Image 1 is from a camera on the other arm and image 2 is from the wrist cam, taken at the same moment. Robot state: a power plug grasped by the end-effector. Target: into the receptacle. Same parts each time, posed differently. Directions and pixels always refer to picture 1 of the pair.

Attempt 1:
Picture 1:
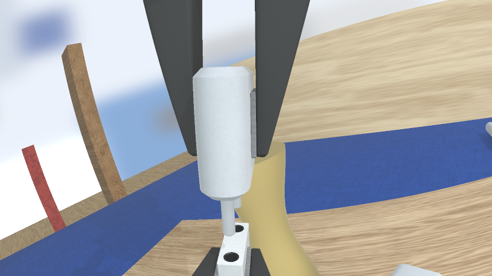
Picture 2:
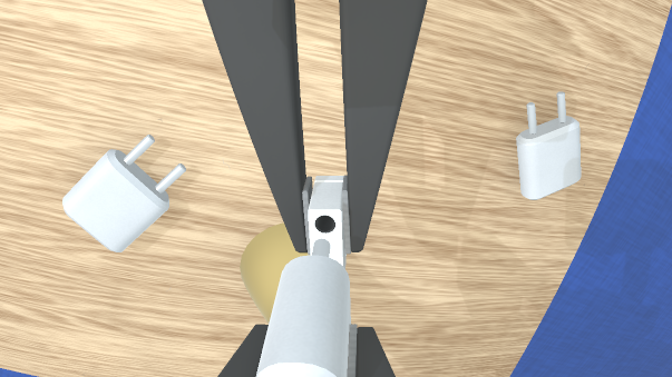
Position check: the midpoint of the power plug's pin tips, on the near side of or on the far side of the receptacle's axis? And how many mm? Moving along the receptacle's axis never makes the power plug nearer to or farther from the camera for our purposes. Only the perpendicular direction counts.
0.0 mm
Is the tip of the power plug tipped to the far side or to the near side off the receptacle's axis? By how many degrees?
0°
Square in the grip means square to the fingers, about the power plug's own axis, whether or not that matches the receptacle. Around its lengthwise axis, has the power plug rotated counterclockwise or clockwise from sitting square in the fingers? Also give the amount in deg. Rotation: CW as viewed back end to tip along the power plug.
0°
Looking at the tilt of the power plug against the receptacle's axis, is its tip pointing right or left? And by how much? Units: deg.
0°
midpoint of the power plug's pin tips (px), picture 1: [232, 219]
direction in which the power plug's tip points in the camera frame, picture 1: [0.01, 0.97, 0.24]

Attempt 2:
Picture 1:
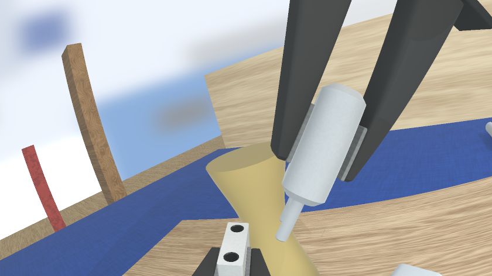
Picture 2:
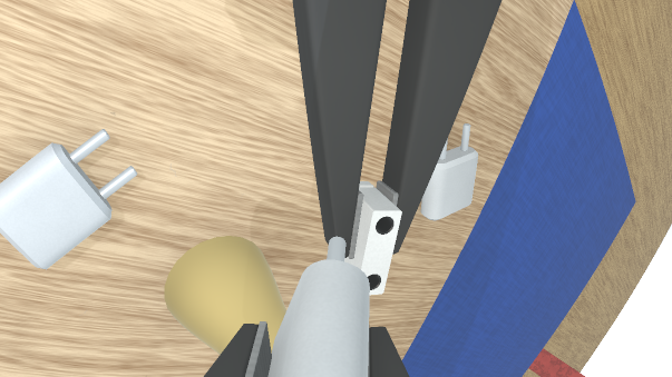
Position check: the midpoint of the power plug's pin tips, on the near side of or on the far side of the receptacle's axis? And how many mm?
0.8 mm to the near side
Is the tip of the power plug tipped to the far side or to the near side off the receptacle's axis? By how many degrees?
10° to the near side
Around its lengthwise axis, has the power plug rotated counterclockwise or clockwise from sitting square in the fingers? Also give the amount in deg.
21° clockwise
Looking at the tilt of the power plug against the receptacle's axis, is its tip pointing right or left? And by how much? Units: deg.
23° left
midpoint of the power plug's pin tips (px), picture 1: [282, 229]
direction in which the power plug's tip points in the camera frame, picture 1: [-0.38, 0.92, 0.06]
